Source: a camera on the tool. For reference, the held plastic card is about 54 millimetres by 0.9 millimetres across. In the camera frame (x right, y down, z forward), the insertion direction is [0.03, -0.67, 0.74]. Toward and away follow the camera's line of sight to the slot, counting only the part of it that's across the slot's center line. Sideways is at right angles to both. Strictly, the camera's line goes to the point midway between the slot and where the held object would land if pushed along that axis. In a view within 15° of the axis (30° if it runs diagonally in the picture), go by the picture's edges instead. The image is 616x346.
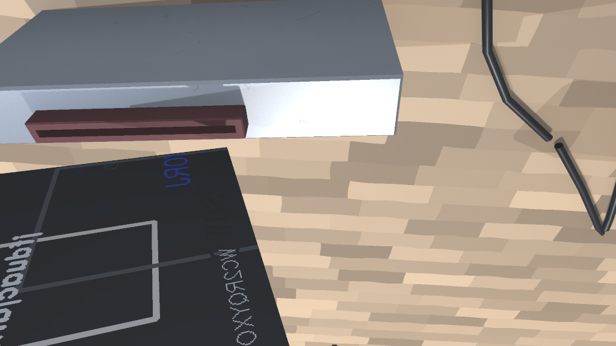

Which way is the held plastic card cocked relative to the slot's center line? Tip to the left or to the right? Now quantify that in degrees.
Left, 10 deg

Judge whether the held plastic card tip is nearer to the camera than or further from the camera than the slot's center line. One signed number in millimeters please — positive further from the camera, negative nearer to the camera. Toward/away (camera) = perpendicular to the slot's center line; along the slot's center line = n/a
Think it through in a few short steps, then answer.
Tip at [120, 160], slot at [135, 131]
Gap along the axis ≈ 11.8 mm
Pushed straight in, it lands at [135, 132]
Its miss has a component of 0.7 px further from the camera
Scale that way ≈ 2.67 px/mm
Offset = 0.7 / 2.67 = 0.3 mm
So: 0.3

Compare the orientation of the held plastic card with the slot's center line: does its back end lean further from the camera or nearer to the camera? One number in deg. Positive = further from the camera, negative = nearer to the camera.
-18

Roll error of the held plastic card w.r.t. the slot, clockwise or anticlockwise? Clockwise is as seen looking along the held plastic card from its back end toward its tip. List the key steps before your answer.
Across its tip, its midline runs from [4, 174] to [221, 148]
Matched to the slot, that would run from [9, 184] to [220, 139]
So it's rolled about 6° clockwise
So: Clockwise

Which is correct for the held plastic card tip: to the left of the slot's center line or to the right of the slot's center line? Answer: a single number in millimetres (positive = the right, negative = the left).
0.2

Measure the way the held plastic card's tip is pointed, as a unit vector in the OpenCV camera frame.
[-0.30, -0.53, 0.80]

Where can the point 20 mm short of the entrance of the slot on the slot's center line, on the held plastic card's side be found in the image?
[107, 182]
